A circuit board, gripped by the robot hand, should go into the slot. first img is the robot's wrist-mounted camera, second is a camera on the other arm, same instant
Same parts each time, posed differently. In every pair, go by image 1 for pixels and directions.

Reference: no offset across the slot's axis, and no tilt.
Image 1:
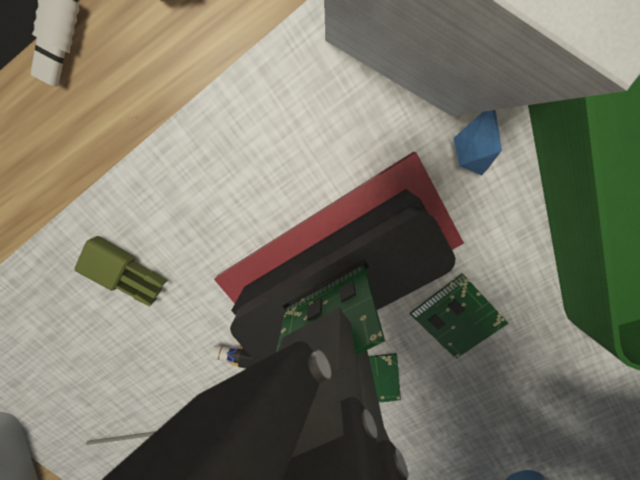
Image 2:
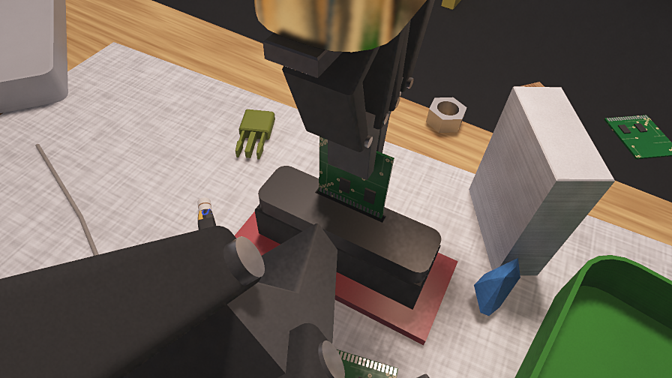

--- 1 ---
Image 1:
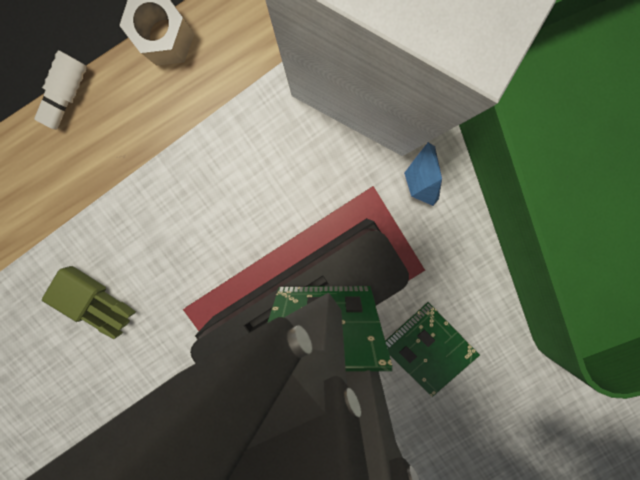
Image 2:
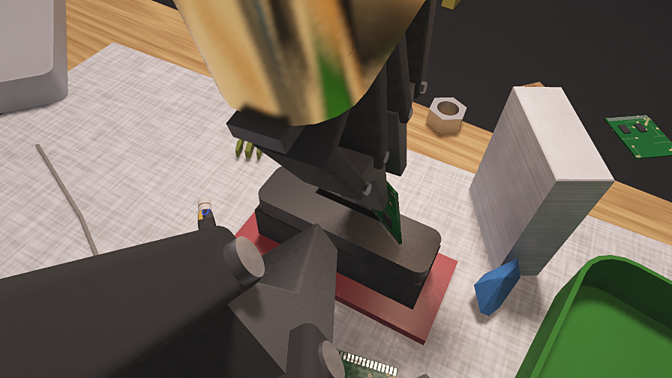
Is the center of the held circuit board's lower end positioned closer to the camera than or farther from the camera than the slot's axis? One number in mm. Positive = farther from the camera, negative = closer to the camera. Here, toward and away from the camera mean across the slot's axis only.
-11

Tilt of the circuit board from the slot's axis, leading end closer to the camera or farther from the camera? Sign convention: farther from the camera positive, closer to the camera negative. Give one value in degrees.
-12

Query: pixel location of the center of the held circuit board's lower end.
(324, 288)

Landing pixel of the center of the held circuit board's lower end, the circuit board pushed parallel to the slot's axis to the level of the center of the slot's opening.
(324, 286)

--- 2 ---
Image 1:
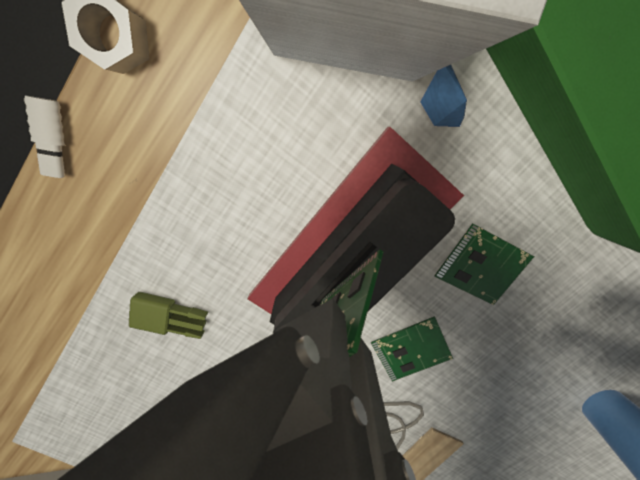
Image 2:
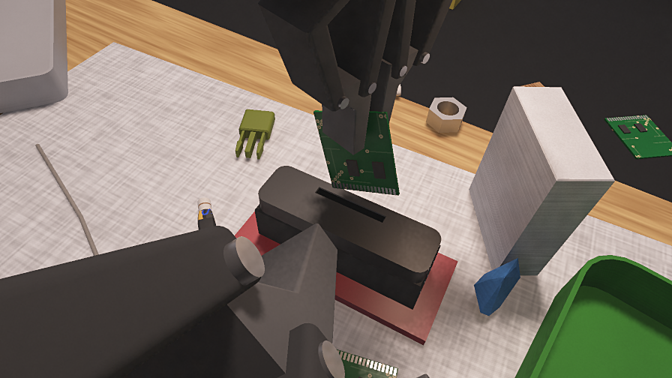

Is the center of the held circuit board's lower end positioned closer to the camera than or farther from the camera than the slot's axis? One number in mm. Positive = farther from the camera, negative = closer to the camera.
-6

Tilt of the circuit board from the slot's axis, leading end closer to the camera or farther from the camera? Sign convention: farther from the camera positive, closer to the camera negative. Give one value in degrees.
-7

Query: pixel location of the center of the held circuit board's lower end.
(350, 277)

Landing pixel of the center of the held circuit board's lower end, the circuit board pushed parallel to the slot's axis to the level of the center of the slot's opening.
(347, 263)

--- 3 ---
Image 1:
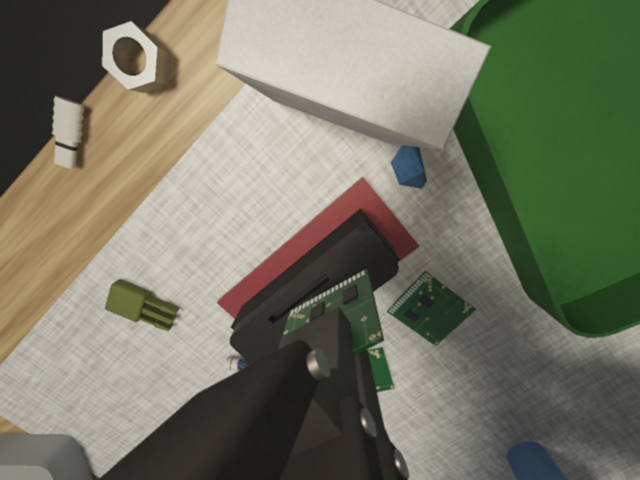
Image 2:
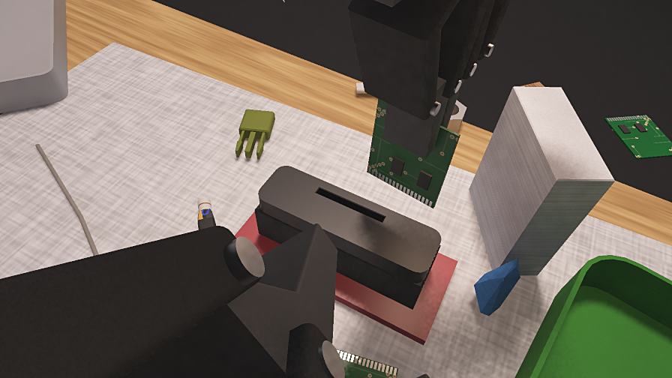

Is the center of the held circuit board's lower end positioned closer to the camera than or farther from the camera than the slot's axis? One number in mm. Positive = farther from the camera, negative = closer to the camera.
-20

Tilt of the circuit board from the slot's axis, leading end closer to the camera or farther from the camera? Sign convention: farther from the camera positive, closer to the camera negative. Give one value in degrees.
2

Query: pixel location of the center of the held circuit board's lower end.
(328, 291)

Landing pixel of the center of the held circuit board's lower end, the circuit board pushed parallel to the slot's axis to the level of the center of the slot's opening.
(328, 268)

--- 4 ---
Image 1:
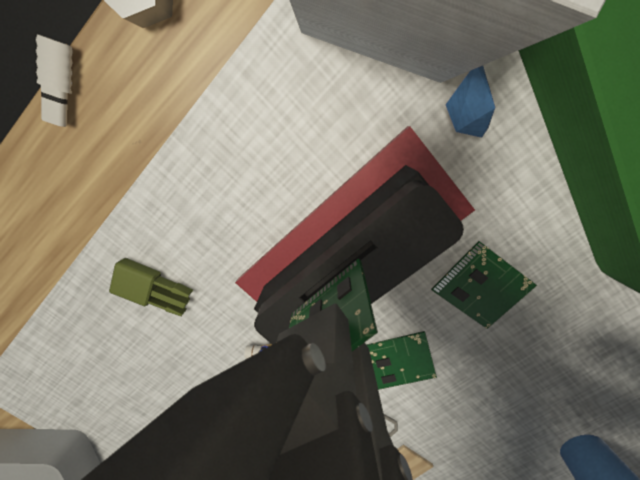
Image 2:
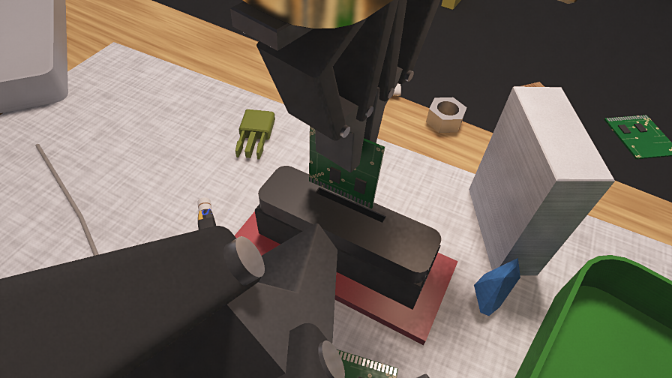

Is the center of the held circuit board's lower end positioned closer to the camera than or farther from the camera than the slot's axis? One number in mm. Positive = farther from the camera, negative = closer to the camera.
4

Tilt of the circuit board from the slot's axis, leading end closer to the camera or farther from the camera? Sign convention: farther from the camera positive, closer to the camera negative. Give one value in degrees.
1

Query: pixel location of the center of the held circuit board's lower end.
(325, 287)

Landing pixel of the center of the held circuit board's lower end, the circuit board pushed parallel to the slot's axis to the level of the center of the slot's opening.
(325, 282)
